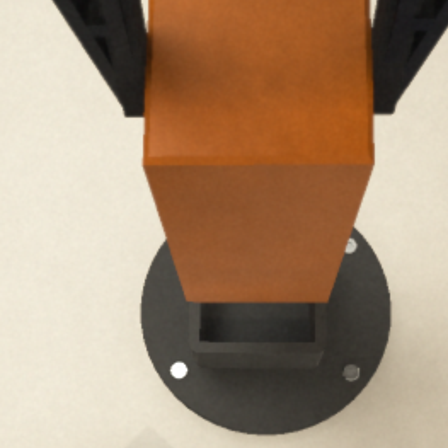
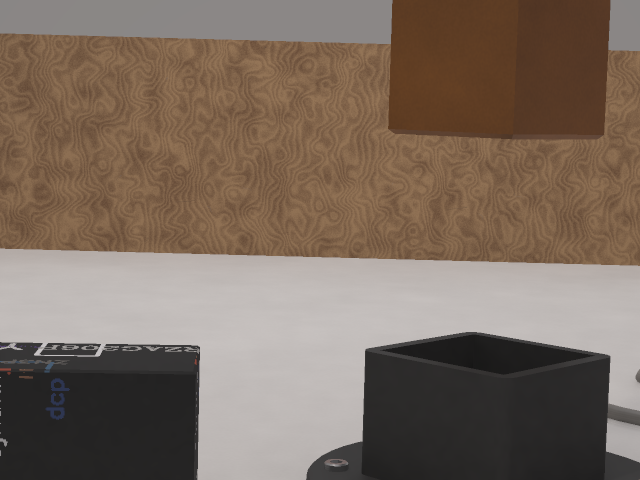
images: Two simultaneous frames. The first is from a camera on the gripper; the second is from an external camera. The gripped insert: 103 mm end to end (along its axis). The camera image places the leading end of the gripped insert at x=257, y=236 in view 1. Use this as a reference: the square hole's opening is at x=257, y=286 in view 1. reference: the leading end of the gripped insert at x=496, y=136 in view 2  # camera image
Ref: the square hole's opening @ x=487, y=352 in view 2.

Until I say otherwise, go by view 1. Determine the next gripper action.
It's lined up and straight, so slide it straight in.
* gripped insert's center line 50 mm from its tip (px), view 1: x=257, y=170
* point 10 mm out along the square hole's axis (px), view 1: x=257, y=279
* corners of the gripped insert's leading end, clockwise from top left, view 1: x=194, y=176, x=321, y=175, x=322, y=299, x=191, y=298
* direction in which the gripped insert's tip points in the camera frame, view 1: [0.07, 0.23, 0.97]
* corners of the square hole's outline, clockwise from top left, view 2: x=380, y=350, x=474, y=334, x=595, y=355, x=503, y=374
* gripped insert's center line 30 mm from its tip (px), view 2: x=500, y=20
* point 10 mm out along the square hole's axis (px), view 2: x=489, y=315
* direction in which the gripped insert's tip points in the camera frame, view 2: [-0.03, 0.99, 0.10]
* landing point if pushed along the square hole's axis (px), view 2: x=487, y=352
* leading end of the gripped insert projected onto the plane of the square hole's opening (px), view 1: x=256, y=286
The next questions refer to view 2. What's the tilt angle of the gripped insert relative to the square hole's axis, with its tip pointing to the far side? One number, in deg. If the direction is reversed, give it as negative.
0
